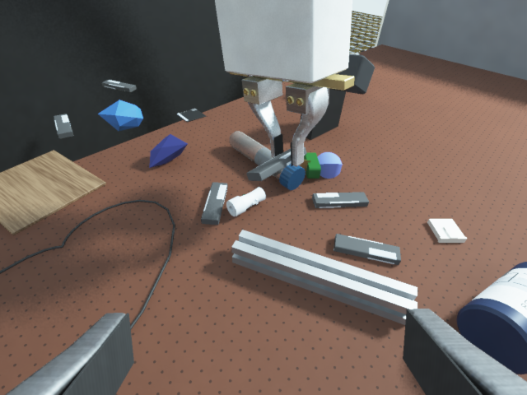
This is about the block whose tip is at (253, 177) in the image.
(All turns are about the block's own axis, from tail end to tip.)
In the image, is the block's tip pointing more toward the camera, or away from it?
toward
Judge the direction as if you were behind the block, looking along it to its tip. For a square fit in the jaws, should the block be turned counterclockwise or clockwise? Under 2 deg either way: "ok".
counterclockwise
